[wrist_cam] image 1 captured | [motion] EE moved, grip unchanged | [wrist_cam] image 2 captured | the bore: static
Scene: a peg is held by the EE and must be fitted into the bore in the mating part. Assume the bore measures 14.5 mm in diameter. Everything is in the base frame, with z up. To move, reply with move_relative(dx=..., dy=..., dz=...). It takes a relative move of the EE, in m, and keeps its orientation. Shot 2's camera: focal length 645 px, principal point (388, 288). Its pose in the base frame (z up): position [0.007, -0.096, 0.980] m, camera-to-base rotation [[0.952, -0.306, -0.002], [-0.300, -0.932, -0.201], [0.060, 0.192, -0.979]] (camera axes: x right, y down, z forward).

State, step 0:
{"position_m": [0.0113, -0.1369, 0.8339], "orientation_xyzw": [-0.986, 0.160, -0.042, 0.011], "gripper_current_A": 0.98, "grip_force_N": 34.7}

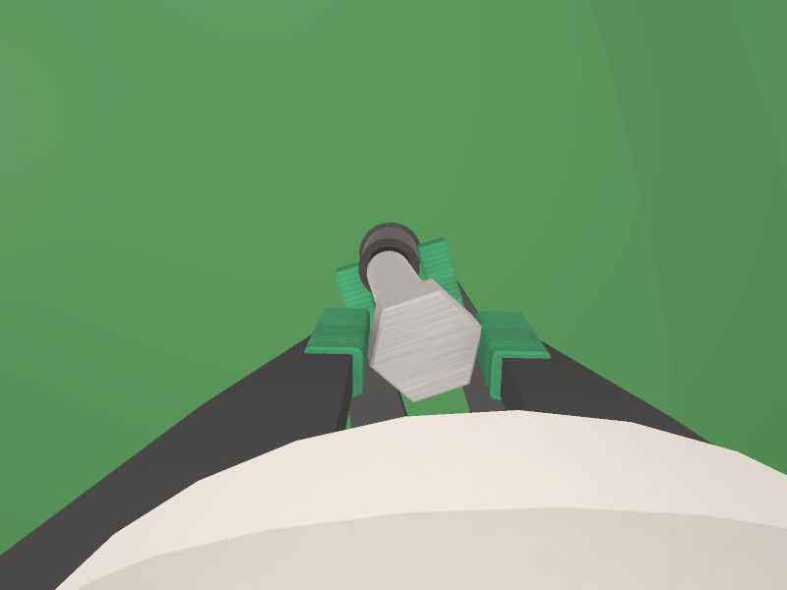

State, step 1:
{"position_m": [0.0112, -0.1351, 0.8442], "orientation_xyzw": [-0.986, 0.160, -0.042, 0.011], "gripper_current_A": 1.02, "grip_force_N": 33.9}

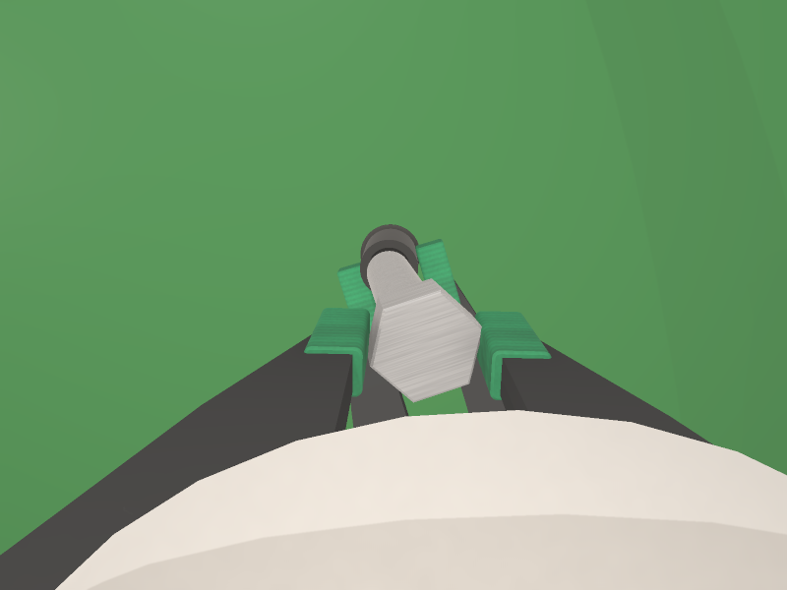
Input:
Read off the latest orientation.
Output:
[-0.986, 0.160, -0.042, 0.011]

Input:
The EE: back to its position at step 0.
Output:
move_relative(dx=0.0001, dy=-0.0018, dz=-0.0103)
